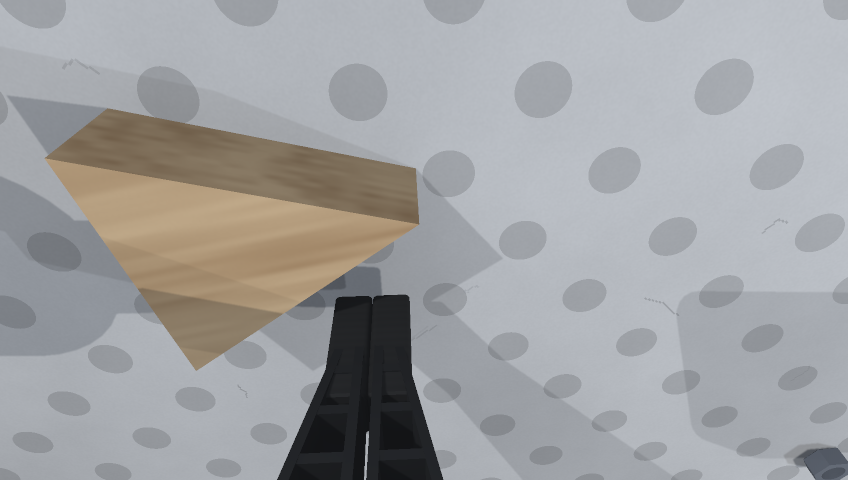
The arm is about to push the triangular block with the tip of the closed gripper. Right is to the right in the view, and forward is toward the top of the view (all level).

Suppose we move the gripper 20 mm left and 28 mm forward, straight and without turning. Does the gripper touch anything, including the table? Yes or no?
Yes
